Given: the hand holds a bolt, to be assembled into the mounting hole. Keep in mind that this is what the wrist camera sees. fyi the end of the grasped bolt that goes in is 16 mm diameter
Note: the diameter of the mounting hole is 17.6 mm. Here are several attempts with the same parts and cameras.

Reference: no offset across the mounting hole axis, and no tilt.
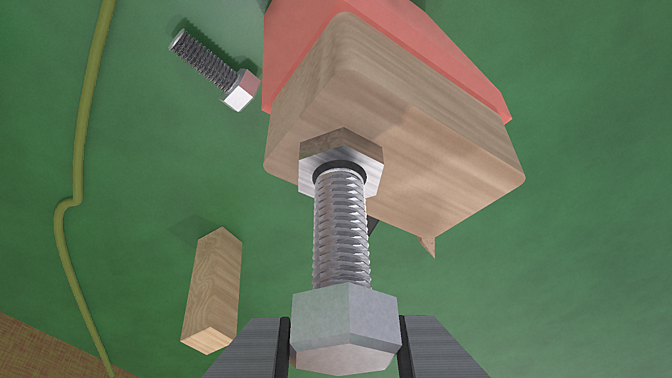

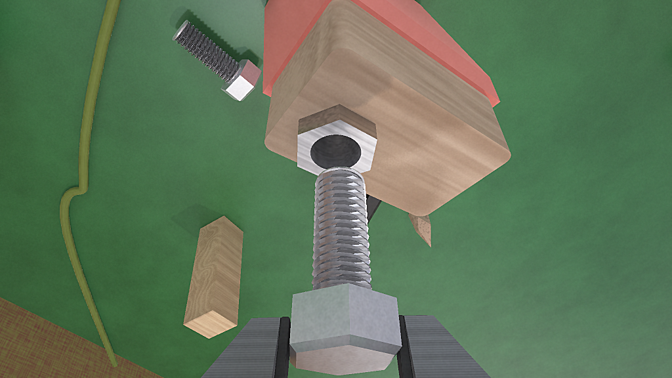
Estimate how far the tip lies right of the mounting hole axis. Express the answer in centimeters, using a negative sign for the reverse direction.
0.13
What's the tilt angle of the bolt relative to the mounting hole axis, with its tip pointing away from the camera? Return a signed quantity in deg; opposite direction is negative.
-1
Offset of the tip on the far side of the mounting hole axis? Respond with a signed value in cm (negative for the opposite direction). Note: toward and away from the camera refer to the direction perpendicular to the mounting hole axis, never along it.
-0.20
